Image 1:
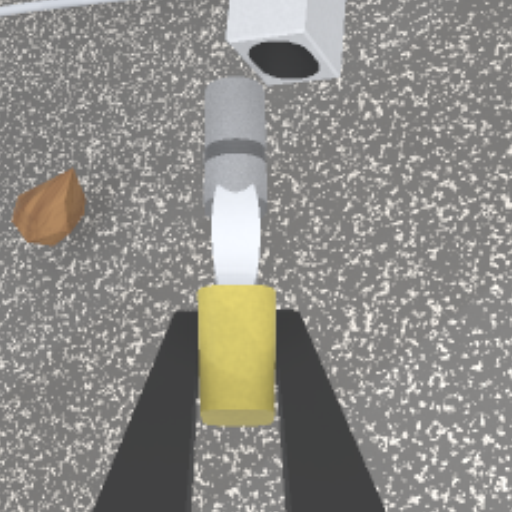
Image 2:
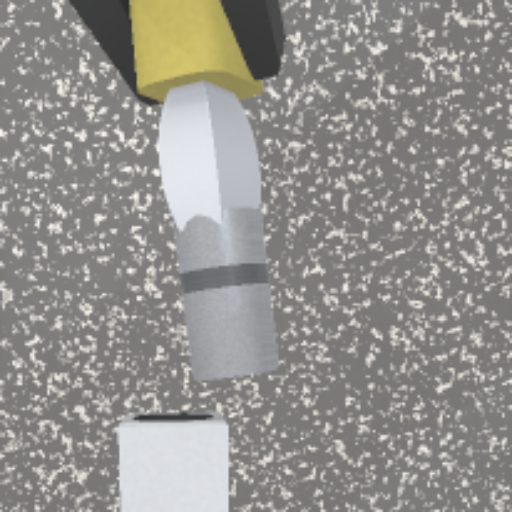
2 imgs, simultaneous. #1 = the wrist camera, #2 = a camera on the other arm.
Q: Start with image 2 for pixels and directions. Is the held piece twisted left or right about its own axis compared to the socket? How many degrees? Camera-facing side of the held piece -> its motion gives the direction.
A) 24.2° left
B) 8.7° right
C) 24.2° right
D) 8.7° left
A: A

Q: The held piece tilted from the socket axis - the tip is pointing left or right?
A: Right

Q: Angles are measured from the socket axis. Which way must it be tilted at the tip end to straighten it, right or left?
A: left

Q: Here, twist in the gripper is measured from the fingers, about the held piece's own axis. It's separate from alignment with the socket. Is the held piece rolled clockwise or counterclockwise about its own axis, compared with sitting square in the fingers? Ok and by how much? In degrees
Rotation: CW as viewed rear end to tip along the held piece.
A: 0.0°

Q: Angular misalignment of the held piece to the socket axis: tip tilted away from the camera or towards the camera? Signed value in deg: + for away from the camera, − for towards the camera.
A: -0.1

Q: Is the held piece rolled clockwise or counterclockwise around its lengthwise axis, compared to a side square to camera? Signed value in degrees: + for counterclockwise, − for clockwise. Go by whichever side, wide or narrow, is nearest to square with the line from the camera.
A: -21.0
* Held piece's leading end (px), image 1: (234, 94)
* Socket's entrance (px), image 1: (284, 60)
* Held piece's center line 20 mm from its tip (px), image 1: (235, 222)
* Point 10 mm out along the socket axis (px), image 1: (278, 123)
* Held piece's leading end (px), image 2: (236, 374)
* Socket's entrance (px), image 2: (173, 417)
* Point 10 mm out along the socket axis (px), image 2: (171, 330)
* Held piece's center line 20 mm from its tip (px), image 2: (215, 197)
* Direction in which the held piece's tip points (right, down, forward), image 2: [0.13, 0.98, 0.15]
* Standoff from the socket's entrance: 5 mm
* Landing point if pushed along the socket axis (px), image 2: (236, 416)
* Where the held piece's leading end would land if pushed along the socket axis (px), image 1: (237, 65)
